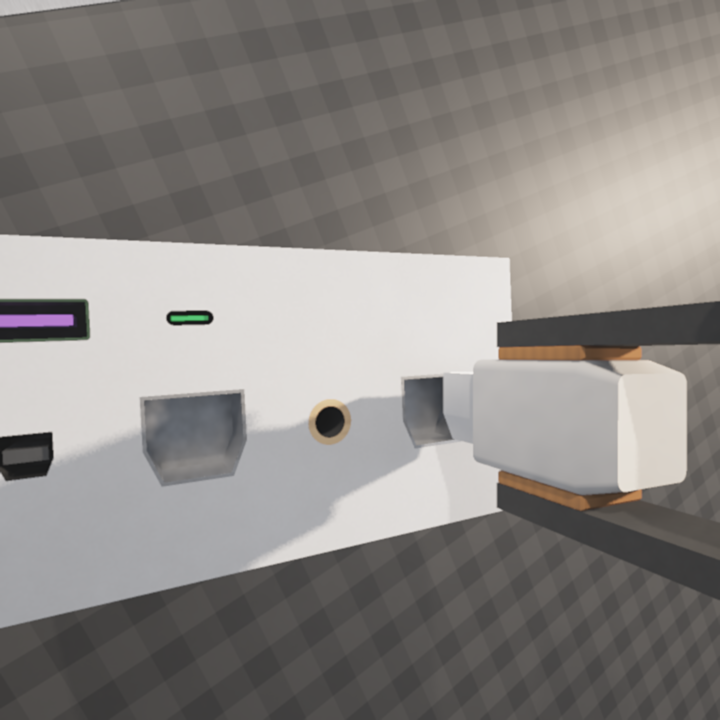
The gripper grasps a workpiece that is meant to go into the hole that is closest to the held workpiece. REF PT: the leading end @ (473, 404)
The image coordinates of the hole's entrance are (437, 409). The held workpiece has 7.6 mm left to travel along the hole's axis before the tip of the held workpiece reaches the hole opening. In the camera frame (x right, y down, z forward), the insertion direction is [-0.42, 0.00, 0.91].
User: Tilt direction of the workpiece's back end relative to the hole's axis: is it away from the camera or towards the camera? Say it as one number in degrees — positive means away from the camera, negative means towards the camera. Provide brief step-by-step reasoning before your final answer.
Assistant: Leading end at (473, 404)
30 mm back along its center line: (585, 420)
If it were straight, that would be at (585, 420)
The difference has a component of 0.0 px away from the camera
At about 4.14 px/mm, that's 0.0 / 4.14 = 0.0 mm
Its back end leans asin(0.0 / 30) = 0° that way
Answer: 0

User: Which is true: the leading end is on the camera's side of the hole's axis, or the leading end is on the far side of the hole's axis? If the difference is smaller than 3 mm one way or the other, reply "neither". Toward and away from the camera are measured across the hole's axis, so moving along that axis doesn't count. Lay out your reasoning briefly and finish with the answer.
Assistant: Leading end at (473, 404), hole at (437, 409)
Gap along the axis ≈ 7.6 mm
Pushed straight in, it lands at (453, 401)
Its miss has a component of 15.2 px away from the camera
Scale that way ≈ 3.46 px/mm
Offset = 15.2 / 3.46 = 4.4 mm
Answer: far side

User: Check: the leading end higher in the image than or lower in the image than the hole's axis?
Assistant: higher

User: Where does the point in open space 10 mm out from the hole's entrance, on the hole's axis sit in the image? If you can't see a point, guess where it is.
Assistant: (463, 414)

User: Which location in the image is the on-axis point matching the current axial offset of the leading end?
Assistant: (456, 413)
